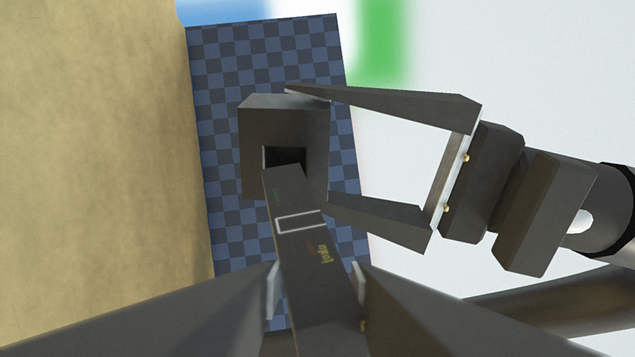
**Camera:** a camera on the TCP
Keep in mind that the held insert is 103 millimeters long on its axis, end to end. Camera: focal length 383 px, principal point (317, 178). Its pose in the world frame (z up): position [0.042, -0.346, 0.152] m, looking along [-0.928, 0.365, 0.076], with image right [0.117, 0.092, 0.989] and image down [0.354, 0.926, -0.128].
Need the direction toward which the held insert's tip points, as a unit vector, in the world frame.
[-0.99, -0.12, -0.09]
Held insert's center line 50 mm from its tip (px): (299, 239)
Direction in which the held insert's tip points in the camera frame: [-0.22, -0.45, 0.87]
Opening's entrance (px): (285, 167)

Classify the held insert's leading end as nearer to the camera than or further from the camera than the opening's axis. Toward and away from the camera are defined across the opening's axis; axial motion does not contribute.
Further

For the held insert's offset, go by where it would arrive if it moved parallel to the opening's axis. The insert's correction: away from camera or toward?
Toward the camera.
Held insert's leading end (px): (282, 183)

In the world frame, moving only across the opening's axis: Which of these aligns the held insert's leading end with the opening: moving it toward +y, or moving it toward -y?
-y
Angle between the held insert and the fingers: 30 degrees

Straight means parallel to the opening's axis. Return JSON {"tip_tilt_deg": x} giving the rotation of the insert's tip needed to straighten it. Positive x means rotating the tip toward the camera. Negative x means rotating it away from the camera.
{"tip_tilt_deg": -2}

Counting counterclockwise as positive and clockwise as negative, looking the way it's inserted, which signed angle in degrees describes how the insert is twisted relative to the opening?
7°

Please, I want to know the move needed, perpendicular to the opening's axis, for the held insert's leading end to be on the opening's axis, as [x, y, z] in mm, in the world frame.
[0.1, -3.6, 0.6]
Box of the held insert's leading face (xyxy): [260, 162, 303, 202]

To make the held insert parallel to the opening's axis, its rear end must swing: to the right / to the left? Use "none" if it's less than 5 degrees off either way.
Left

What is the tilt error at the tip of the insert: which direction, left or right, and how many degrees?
Left, 14°
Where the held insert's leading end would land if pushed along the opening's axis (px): (285, 173)

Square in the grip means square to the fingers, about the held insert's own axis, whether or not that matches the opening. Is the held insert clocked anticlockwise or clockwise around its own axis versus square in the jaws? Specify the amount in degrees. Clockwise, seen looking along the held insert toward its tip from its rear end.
Anticlockwise, 6 degrees
